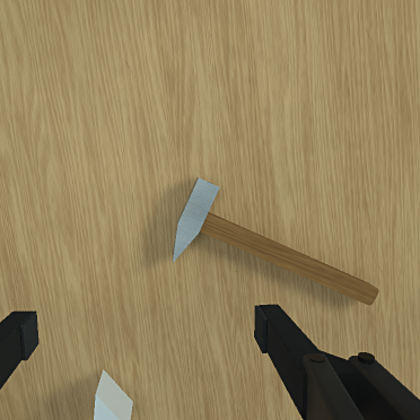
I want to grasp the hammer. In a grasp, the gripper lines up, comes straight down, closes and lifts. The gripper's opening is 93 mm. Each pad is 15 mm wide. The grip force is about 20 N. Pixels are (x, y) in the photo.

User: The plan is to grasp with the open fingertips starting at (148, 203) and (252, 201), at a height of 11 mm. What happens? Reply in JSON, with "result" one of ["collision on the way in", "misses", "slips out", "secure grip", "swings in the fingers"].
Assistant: {"result": "secure grip"}
